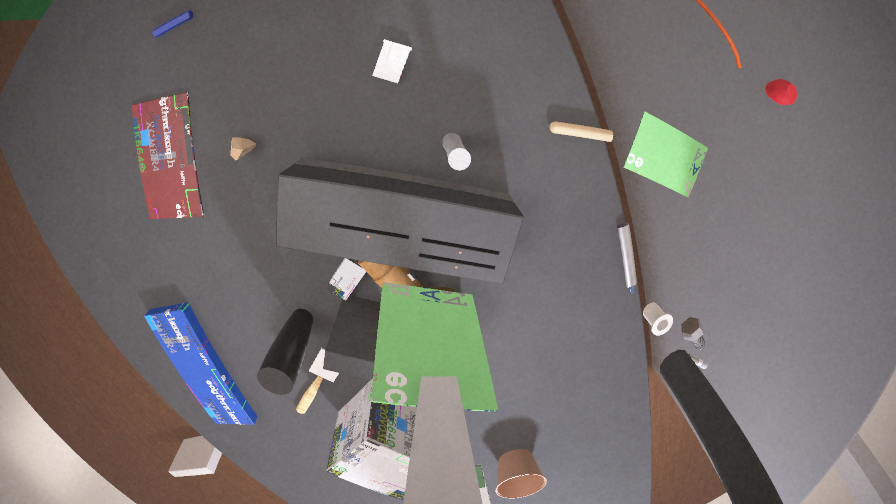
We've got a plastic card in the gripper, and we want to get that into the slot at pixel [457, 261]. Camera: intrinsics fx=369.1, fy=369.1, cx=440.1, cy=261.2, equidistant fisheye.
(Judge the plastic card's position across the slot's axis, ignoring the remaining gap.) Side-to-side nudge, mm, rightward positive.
20.6 mm
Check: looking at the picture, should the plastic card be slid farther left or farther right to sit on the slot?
Farther right
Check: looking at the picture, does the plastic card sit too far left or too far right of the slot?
Too far left
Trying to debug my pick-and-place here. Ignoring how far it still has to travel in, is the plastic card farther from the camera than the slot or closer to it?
Closer
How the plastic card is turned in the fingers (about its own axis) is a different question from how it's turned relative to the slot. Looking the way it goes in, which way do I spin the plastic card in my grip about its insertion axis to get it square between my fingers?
Counterclockwise
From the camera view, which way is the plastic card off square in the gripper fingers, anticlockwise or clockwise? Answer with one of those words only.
clockwise
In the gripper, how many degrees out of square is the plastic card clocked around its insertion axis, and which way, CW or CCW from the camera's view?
11.2° CW
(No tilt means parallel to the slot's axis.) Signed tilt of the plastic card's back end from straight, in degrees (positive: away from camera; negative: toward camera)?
+4.0°
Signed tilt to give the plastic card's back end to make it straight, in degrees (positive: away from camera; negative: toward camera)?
-4.0°
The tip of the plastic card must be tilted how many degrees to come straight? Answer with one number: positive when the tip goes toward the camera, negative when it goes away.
-4.0°
